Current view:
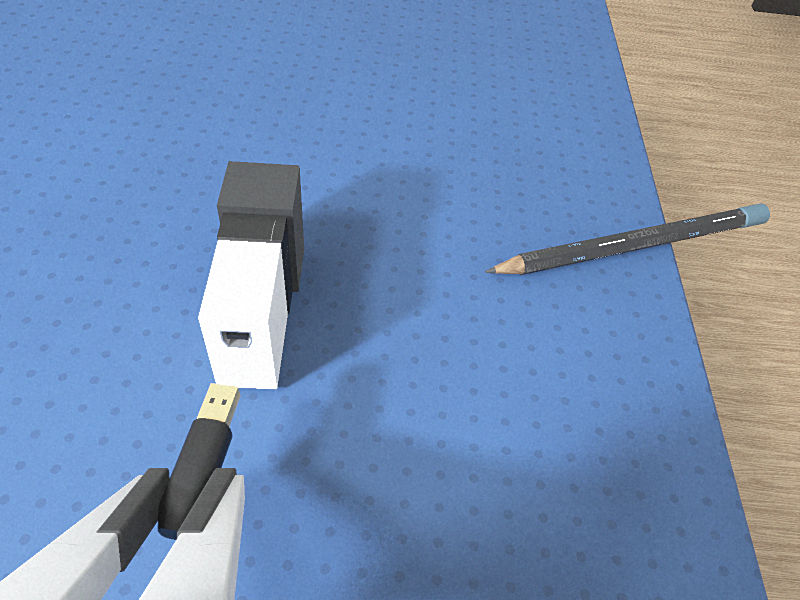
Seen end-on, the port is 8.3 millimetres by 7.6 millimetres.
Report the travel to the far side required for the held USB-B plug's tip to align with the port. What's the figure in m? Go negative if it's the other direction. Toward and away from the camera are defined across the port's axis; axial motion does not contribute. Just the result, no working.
-0.0007

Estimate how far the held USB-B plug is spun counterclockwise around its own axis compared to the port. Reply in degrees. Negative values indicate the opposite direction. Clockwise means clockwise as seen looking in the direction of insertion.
4

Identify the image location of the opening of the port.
(236, 339)

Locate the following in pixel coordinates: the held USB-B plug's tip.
(227, 391)

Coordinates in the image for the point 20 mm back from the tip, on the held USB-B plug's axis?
(203, 453)

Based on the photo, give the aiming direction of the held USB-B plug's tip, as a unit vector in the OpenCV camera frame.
[0.15, -0.75, 0.65]

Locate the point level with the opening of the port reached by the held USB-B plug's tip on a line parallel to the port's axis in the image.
(237, 340)

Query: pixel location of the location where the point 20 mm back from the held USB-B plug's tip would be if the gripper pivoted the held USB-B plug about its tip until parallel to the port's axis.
(214, 455)

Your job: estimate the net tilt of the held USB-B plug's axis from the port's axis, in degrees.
8
